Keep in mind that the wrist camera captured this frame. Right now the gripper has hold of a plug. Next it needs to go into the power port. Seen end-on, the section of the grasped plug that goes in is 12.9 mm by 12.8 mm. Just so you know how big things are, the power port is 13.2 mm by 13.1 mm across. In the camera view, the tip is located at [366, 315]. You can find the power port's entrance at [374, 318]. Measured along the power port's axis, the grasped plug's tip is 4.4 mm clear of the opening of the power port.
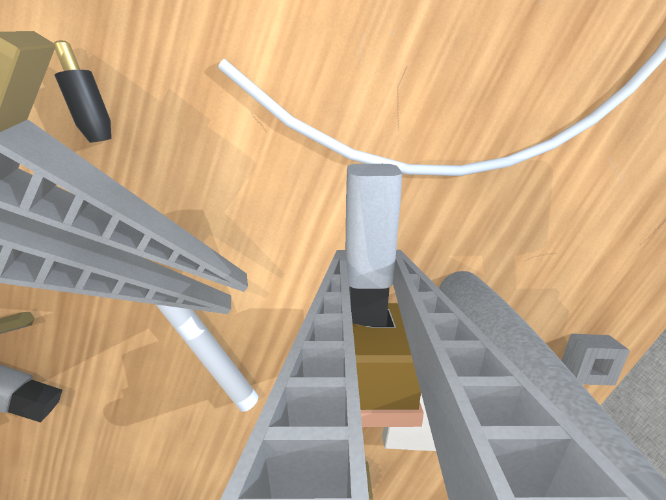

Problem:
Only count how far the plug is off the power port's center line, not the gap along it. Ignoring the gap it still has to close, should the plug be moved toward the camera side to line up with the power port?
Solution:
No

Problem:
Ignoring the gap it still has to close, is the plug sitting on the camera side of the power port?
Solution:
Yes

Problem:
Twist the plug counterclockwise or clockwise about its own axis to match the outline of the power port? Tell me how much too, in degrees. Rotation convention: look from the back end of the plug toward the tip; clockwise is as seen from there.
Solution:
Counterclockwise, 1.4°

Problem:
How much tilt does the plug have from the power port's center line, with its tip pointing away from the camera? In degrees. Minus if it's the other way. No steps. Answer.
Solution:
6.8

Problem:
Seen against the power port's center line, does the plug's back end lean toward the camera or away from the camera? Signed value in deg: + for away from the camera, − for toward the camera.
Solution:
-6.8

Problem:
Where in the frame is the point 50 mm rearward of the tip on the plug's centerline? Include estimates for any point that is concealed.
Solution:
[373, 183]

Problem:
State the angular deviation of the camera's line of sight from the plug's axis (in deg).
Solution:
53.1°

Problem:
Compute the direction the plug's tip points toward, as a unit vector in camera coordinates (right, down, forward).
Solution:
[0.00, 0.90, 0.44]

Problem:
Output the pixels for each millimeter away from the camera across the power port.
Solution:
1.3

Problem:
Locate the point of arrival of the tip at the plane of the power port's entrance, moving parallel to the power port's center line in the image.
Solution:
[366, 325]

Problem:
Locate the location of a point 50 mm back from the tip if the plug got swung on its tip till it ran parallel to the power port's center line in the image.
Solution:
[374, 180]
